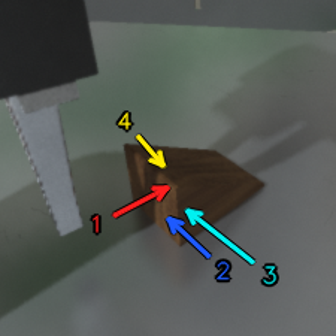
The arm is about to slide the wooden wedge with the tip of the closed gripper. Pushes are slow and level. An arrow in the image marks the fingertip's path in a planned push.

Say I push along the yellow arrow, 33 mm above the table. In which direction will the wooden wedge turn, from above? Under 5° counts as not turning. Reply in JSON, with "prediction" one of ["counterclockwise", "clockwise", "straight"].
{"prediction": "counterclockwise"}

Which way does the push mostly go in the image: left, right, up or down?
down

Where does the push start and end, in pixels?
From (138, 136) to (162, 165)
